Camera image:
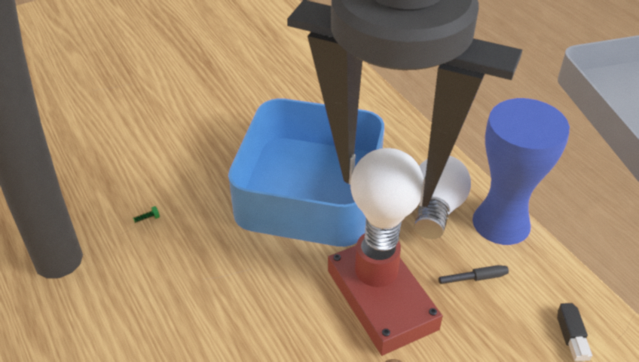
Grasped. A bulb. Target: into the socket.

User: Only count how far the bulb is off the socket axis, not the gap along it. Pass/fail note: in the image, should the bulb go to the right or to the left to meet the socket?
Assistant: To the left

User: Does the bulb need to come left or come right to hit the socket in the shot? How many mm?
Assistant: Left, 1.6 mm

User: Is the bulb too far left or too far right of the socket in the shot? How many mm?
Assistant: Right, 1.6 mm

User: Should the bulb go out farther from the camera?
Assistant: Yes
